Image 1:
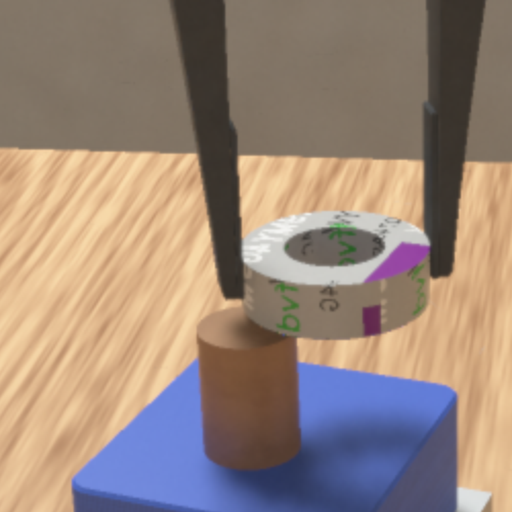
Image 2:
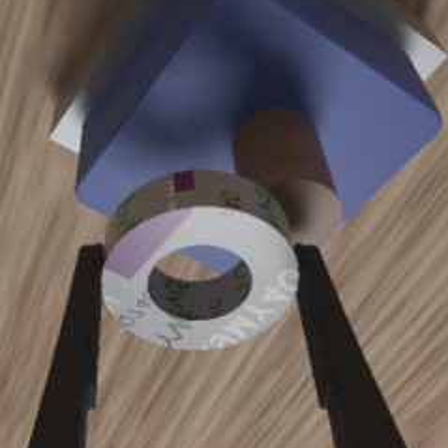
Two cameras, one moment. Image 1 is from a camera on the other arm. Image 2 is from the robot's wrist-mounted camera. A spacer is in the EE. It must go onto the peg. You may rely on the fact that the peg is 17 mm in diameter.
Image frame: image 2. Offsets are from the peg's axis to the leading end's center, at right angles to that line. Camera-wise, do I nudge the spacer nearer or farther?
nearer

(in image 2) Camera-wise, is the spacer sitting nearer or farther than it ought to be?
farther

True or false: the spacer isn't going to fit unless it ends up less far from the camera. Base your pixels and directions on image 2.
True

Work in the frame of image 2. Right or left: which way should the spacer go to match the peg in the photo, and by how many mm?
Right, 17.1 mm

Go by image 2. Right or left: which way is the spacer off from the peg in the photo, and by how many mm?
Left, 17.1 mm

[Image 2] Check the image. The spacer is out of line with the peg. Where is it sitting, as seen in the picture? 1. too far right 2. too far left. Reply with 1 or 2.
2
